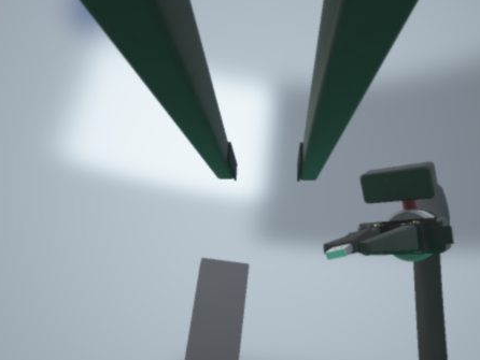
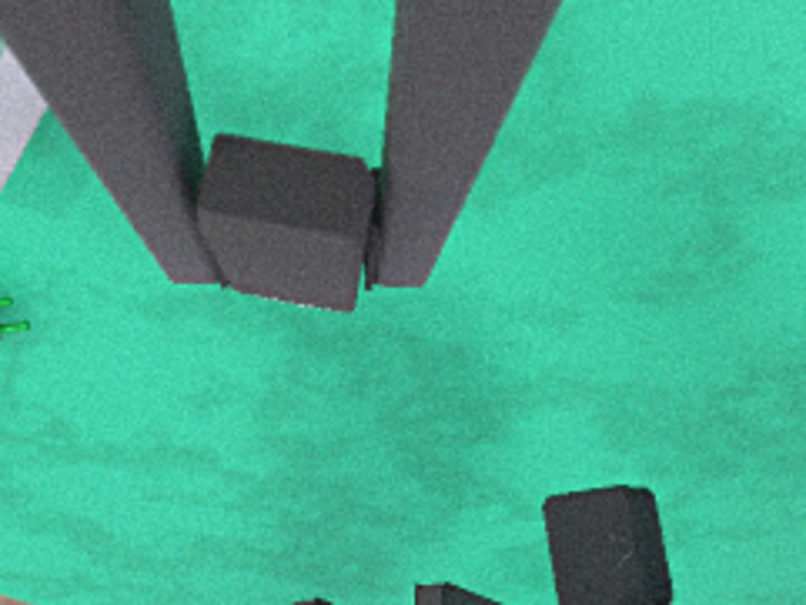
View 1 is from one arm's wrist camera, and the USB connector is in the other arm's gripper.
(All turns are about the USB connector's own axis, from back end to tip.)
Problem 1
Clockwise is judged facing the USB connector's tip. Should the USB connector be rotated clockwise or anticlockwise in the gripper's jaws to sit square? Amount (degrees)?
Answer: 10 degrees clockwise
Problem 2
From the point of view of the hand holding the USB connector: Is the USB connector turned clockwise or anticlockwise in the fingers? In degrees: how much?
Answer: 10 degrees clockwise
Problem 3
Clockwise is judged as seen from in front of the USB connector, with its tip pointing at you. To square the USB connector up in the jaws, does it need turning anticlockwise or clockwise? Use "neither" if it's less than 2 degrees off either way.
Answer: clockwise
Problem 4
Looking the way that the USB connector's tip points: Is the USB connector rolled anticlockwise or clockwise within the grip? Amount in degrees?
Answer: 10 degrees clockwise
